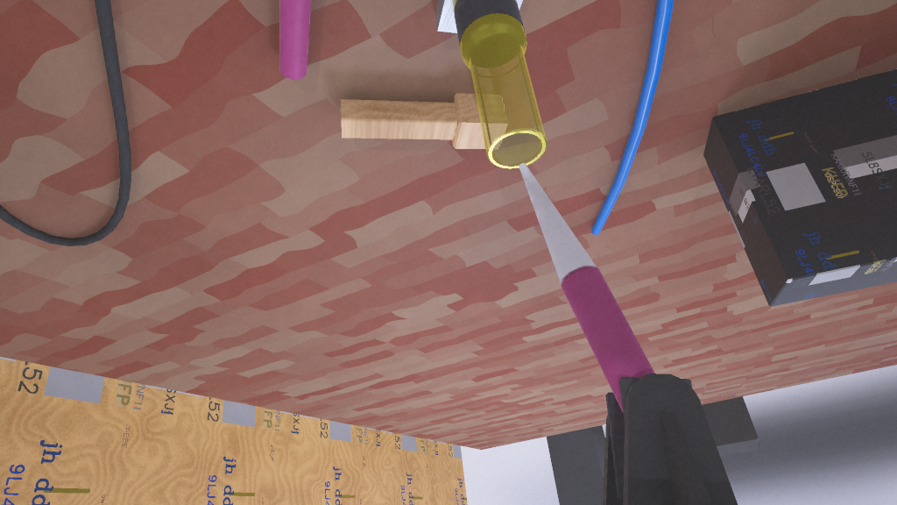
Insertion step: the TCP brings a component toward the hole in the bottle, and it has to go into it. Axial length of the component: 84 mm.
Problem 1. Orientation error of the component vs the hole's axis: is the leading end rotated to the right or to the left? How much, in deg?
left, 12°
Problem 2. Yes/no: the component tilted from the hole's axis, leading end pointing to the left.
yes
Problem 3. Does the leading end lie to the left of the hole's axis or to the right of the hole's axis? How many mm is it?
0 mm
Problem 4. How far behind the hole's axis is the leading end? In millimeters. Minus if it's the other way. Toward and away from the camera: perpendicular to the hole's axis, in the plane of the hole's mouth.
0
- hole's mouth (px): (517, 150)
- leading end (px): (522, 165)
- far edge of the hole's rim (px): (520, 165)
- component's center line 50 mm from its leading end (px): (604, 325)
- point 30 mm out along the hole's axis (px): (537, 241)
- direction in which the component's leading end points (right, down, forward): [-0.32, -0.83, 0.46]
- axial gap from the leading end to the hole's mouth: 6 mm
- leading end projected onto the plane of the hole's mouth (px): (518, 149)
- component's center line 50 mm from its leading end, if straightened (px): (560, 335)
